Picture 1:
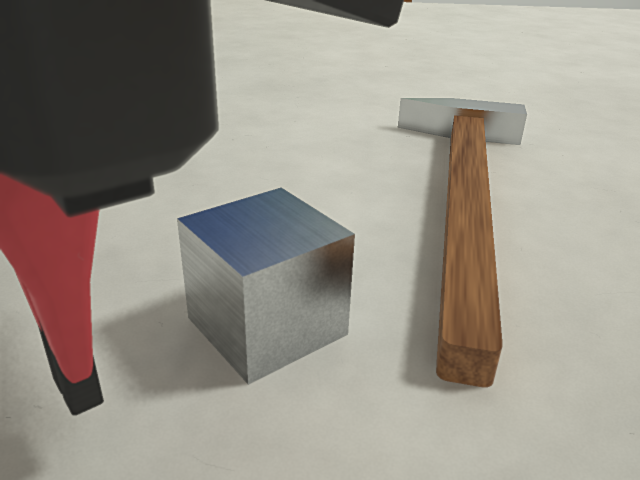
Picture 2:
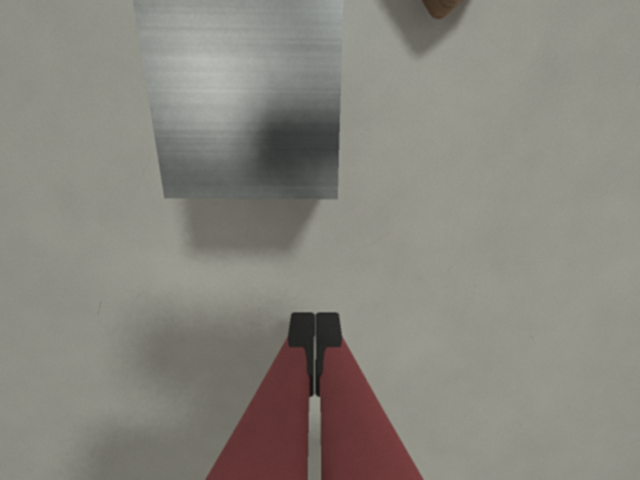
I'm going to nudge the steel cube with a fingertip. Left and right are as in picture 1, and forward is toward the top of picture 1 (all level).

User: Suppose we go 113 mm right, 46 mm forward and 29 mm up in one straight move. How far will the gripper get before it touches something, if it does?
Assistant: About 49 mm
